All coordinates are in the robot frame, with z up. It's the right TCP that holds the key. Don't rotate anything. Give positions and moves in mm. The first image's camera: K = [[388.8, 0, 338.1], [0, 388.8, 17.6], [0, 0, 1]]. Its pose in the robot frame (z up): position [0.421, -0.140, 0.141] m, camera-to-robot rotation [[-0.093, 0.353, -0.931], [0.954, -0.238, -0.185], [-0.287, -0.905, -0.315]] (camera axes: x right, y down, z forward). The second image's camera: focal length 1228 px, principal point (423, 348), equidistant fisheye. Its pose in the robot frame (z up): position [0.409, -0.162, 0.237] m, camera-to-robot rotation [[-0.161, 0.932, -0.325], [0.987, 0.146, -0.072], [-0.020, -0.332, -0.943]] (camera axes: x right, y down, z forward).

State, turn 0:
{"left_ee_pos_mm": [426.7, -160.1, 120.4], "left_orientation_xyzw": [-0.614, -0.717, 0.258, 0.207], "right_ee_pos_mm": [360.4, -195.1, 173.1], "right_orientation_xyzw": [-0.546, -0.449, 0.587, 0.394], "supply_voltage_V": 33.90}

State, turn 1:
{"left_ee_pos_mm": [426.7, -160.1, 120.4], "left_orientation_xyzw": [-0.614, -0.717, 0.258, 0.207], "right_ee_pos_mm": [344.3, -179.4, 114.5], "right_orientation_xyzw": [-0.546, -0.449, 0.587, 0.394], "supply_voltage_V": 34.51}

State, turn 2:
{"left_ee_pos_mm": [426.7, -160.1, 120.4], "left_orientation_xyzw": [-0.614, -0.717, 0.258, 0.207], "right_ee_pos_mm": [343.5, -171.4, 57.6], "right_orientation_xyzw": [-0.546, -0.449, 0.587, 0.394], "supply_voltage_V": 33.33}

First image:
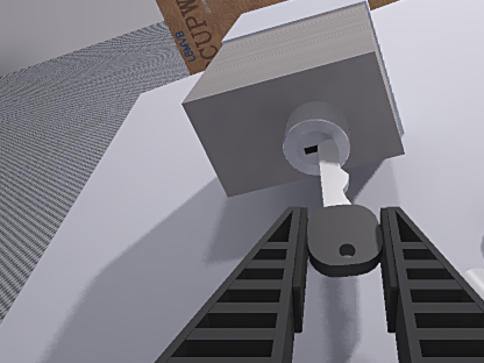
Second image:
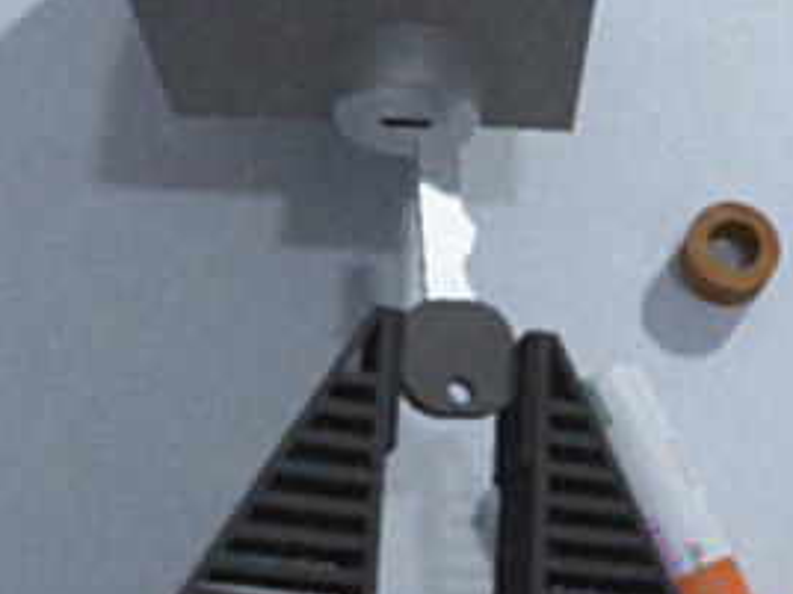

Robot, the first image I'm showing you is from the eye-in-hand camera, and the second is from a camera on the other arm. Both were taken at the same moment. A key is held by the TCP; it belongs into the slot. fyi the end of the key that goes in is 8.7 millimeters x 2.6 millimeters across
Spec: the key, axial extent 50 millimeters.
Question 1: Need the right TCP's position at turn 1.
[344.3, -179.4, 114.5]
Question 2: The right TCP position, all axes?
[343.5, -171.4, 57.6]
